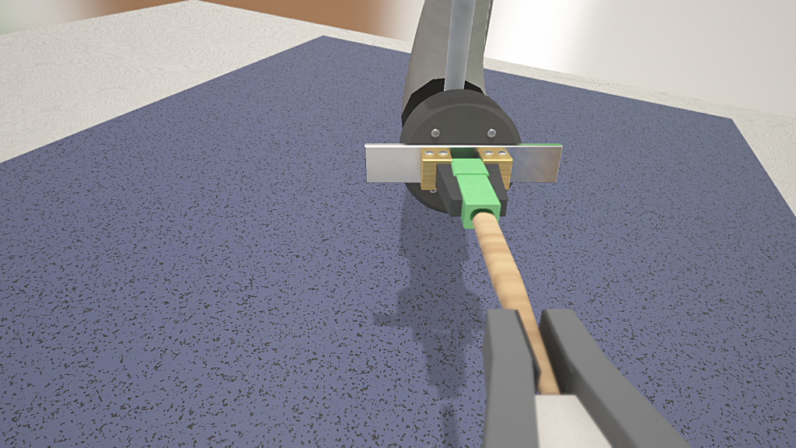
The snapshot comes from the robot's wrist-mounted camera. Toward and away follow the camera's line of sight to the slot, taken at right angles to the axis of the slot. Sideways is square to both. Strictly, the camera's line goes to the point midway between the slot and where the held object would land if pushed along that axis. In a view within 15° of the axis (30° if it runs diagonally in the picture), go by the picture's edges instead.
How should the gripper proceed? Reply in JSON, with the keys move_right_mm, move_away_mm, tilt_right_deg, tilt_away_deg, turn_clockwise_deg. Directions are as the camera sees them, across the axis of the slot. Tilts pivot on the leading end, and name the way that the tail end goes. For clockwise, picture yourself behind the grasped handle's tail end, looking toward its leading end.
{"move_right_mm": -0.2, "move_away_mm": 4.9, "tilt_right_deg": 0, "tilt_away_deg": 0, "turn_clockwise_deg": 0}
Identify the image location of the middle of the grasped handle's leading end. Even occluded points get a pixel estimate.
(482, 217)
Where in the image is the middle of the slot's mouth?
(482, 216)
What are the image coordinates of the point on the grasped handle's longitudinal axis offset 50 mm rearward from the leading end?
(507, 283)
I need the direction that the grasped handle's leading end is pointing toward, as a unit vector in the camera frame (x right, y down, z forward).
[0.00, -0.47, 0.88]
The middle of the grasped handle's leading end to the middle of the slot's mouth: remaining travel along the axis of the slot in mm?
9.4 mm
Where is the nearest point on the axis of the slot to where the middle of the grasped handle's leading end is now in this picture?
(485, 226)
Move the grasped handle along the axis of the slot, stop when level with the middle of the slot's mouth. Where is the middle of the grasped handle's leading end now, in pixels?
(479, 208)
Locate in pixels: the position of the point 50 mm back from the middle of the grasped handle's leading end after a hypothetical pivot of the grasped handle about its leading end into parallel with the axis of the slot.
(508, 283)
